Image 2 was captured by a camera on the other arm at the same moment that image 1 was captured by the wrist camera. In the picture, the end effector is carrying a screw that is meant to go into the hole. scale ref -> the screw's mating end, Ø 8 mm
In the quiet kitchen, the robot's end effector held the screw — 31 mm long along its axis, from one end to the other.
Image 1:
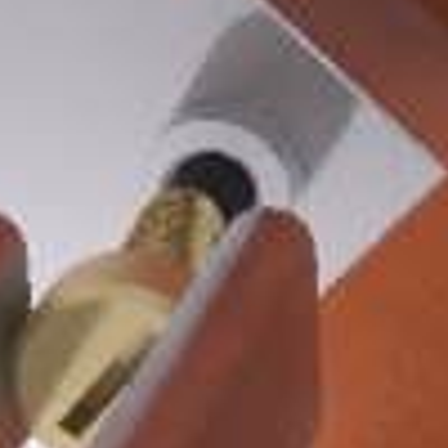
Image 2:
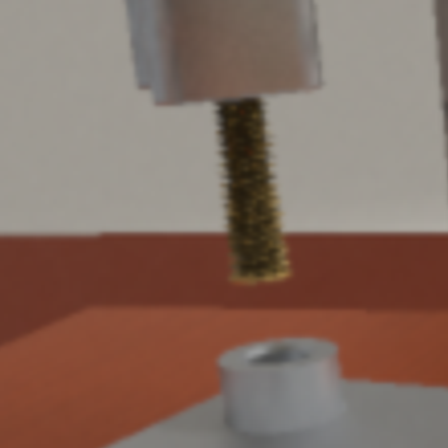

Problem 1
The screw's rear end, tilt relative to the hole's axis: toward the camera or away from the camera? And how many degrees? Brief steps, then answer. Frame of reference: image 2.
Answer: If it were straight, the screw would be seen about 78° from end-on
It's seen about 84° from end-on
Its rear end leans 84 - 78 = 6° away from the camera, so its tip points toward the camera
Answer: 6 degrees away
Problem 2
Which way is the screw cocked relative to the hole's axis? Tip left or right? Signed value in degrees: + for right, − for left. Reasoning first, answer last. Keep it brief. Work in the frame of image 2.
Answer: Tip at [261, 278]
20 mm back along its center line: [241, 121]
If it were straight, that would be at [242, 122]
The difference has a component of 1.2 px left
At about 8.02 px/mm, that's 1.2 / 8.02 = 0.1 mm
Its rear end leans asin(0.1 / 20) = 0° that way
Answer: 0
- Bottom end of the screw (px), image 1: [181, 226]
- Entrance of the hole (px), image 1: [210, 196]
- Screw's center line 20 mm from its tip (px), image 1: [138, 320]
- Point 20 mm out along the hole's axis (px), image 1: [152, 279]
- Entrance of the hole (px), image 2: [277, 354]
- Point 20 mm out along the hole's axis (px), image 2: [259, 203]
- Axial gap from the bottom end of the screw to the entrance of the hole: 10.3 mm
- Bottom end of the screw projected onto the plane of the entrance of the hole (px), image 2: [270, 355]
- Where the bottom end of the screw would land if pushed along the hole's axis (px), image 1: [209, 187]
